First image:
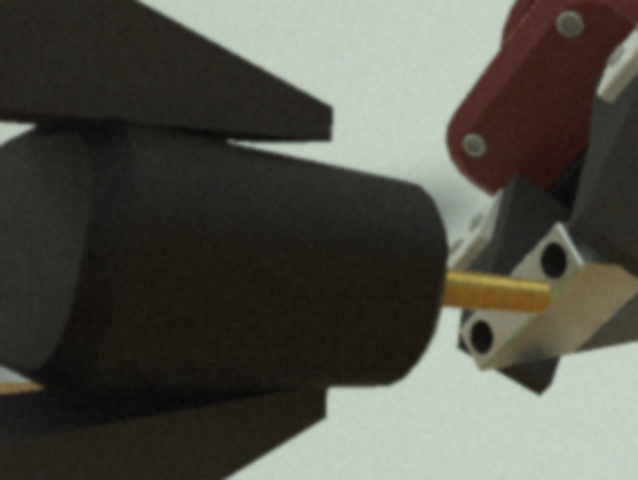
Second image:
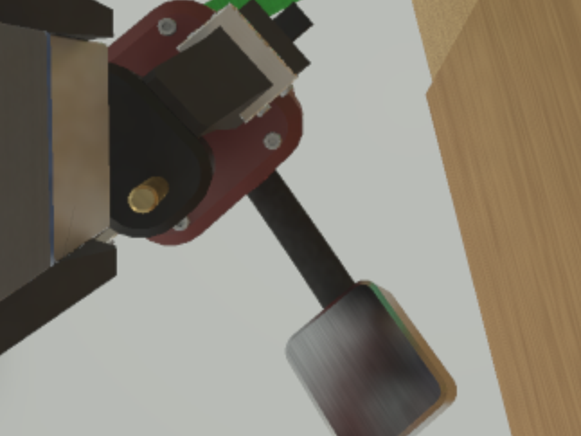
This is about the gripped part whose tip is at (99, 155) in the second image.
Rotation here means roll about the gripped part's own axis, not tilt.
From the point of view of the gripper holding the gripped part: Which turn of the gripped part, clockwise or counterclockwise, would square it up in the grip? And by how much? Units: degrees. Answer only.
0°
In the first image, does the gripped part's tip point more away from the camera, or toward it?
away
